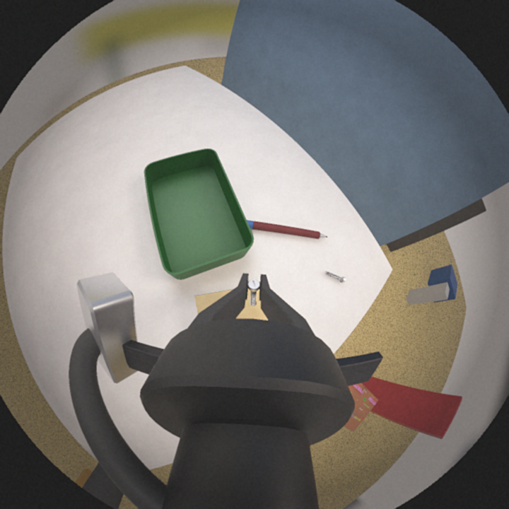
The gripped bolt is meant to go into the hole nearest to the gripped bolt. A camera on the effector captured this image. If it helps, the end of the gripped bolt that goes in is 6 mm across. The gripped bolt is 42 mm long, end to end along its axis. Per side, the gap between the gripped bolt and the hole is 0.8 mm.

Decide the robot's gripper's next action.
Swing the gripped bolt's back end 10° to the right and 26° toward the bottom of the picture, pivoting on its tip. Move the gripped bolt 4.6 mm to the right and 0.6 mm toward the top of the picture. Then push it straight in.

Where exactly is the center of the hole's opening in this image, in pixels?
(253, 303)

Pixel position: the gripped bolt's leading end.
(252, 303)

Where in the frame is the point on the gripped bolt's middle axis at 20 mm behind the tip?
(253, 295)

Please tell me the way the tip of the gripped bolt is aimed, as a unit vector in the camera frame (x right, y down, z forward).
[-0.03, 0.66, 0.75]

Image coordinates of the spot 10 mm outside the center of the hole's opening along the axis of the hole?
(255, 303)

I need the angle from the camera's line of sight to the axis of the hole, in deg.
13

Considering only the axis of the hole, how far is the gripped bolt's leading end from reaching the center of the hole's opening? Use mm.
Unclear from nearly end-on: probably 12 to 35 mm. A side view would help.

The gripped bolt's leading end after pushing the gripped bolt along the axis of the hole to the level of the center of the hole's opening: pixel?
(249, 303)

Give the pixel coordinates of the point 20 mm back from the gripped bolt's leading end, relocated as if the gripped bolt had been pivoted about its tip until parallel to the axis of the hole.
(257, 303)
